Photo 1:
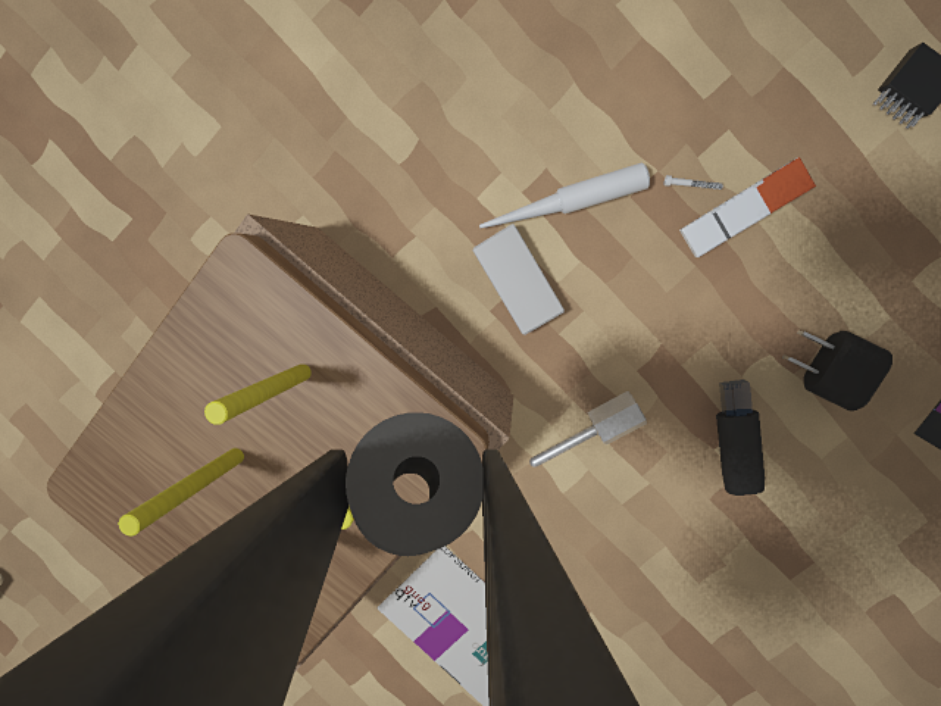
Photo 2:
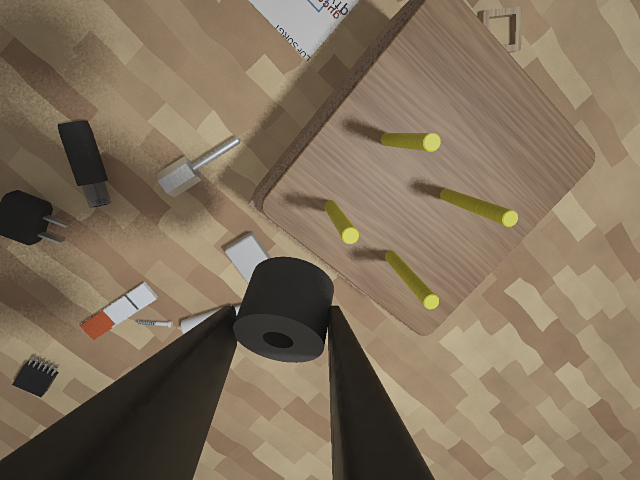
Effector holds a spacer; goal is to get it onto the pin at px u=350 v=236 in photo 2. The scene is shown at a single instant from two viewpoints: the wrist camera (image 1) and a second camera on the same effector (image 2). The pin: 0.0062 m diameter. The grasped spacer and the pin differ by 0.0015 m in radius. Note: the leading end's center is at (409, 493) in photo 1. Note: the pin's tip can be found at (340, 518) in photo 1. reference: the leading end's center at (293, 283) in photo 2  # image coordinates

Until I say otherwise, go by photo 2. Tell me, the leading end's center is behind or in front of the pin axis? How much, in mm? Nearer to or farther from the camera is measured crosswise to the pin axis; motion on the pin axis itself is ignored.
Behind, 5.8 mm

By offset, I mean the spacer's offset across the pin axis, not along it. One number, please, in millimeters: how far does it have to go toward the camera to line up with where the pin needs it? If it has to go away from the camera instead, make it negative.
+5.8 mm

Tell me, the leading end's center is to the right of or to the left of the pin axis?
Left

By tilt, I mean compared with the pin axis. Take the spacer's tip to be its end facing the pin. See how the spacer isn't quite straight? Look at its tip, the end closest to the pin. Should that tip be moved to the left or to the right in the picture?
Left

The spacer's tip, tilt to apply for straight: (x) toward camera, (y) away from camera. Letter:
y

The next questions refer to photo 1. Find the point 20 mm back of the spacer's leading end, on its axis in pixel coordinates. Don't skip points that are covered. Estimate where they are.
(416, 480)

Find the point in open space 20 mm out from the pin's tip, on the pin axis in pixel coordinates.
(310, 558)

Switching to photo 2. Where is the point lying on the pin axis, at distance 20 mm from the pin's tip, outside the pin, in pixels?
(362, 253)

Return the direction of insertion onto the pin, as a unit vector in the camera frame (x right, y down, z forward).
[-0.10, -0.27, 0.96]

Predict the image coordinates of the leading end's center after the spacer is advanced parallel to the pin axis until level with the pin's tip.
(292, 271)

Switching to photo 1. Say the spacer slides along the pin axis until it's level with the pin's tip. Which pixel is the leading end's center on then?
(419, 475)

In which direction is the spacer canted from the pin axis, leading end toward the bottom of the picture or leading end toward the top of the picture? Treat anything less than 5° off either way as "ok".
Down

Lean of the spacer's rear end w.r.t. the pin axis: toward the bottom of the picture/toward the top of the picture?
Up

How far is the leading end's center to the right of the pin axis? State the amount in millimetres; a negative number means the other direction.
21.0

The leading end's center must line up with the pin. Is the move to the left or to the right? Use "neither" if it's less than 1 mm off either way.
Left
